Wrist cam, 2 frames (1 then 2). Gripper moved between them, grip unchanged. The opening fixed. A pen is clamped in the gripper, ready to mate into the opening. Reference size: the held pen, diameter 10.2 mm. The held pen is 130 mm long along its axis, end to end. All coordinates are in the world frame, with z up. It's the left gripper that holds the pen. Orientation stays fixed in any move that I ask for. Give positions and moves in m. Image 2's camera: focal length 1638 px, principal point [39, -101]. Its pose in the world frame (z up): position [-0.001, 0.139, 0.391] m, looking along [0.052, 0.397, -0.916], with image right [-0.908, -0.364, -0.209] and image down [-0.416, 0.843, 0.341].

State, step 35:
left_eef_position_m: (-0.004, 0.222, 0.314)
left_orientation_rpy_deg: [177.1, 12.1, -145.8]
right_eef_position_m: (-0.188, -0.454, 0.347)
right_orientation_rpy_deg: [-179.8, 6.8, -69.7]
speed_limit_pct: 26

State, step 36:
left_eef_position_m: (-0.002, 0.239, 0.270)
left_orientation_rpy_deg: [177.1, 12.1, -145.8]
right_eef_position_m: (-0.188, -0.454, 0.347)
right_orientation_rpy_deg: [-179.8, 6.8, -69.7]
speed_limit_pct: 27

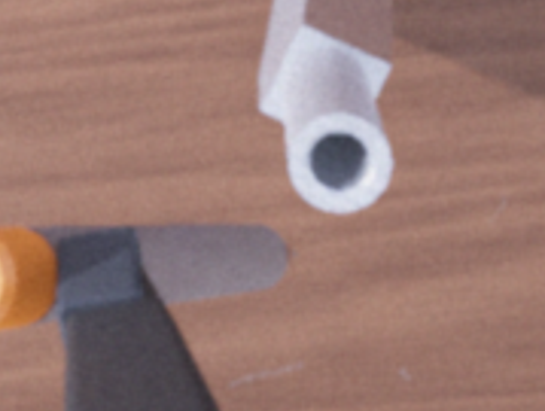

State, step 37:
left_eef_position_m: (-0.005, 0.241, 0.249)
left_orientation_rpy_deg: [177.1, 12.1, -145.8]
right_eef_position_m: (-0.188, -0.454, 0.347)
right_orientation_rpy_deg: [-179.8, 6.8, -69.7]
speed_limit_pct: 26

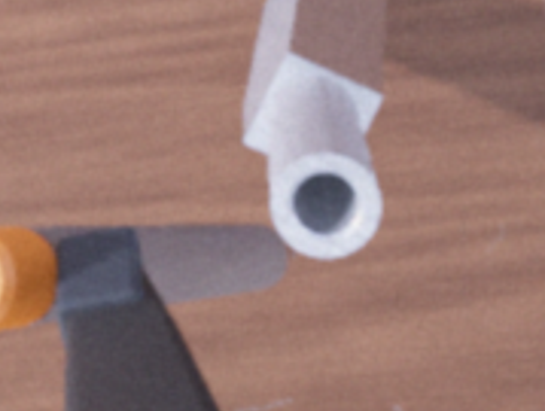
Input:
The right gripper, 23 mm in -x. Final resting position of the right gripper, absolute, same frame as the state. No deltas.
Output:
(-0.211, -0.454, 0.347)

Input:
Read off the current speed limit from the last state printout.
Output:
26%
